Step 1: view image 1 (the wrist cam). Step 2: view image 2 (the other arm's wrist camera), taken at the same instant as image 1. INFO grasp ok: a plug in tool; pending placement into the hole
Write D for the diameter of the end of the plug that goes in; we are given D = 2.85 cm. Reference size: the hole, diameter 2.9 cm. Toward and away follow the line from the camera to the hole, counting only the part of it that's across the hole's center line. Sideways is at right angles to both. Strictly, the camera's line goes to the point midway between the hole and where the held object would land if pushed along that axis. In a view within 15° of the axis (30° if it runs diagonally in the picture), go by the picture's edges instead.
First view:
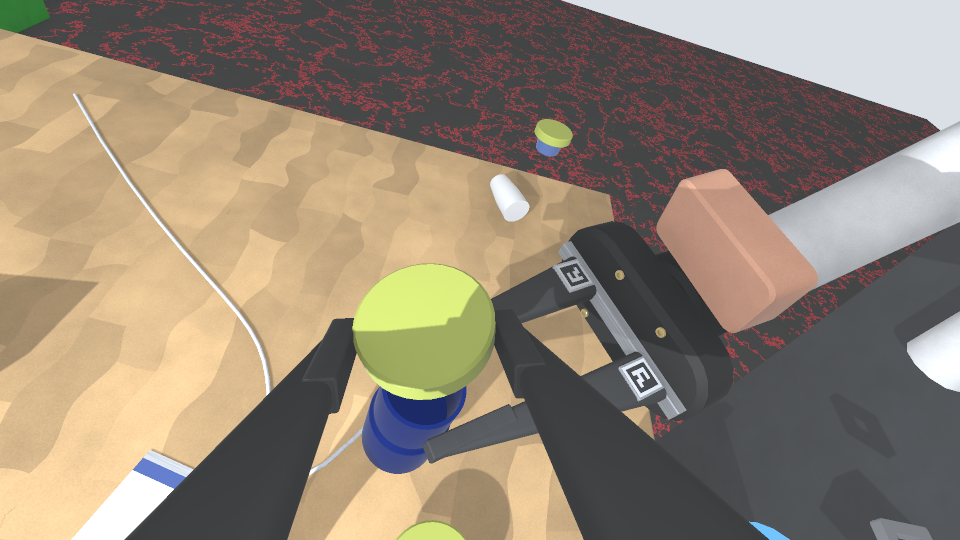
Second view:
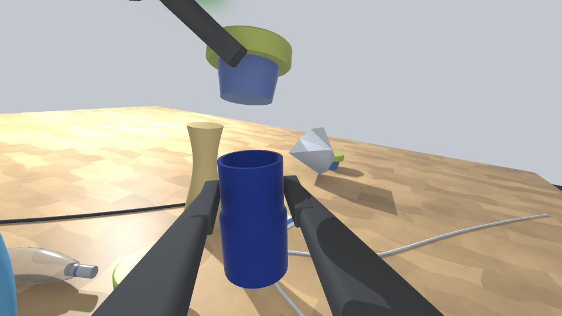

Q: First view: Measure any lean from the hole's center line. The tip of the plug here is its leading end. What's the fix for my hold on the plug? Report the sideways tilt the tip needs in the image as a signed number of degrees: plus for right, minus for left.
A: -17°
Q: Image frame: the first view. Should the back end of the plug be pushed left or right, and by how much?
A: Right, 17°
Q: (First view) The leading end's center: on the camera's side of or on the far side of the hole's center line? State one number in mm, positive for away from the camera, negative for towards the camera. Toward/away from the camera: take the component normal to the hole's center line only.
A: -2.7
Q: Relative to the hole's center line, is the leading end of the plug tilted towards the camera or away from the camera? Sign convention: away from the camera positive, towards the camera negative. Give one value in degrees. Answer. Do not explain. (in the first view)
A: 8
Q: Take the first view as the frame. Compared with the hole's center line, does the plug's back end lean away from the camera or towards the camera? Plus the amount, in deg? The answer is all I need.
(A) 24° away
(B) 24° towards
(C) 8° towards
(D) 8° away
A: C
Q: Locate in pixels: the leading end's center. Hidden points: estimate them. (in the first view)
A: [433, 358]
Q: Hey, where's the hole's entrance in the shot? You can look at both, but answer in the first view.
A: [425, 386]
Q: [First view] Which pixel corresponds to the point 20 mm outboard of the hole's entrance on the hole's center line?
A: [436, 364]
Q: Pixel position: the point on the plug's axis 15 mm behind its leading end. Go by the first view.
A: [428, 336]
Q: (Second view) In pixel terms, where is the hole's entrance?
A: [250, 158]
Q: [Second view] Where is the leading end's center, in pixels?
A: [246, 99]
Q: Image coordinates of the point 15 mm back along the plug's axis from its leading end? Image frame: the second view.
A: [248, 68]
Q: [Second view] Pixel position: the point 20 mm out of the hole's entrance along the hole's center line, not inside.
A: [248, 117]
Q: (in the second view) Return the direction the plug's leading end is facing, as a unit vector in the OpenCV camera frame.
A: [-0.07, 1.00, -0.01]
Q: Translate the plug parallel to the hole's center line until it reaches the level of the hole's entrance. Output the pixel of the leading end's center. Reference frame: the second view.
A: [249, 156]
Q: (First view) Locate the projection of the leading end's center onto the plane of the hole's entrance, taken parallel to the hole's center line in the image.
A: [417, 389]
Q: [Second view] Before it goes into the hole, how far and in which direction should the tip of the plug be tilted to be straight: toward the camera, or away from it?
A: 17° away from the camera
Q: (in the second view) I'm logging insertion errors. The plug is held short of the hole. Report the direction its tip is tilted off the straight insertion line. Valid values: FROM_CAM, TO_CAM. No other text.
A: TO_CAM
